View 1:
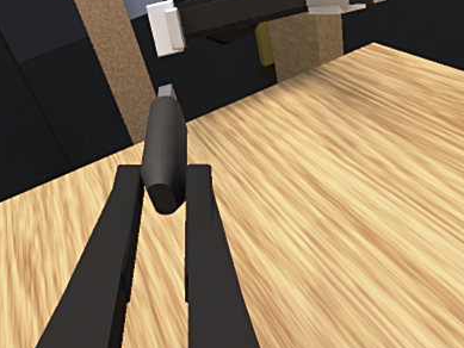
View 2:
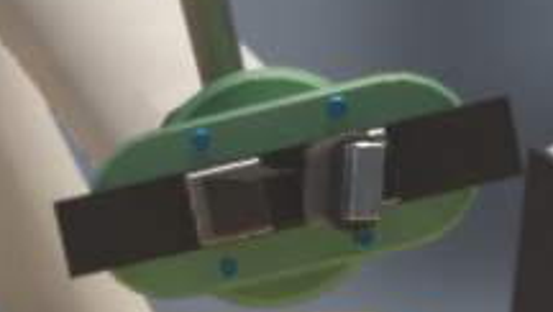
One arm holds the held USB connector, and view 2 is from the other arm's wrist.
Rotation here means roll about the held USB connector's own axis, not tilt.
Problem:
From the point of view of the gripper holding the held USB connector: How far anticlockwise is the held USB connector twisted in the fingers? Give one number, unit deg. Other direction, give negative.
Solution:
+15.7

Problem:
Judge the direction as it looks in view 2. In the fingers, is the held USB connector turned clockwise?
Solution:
yes
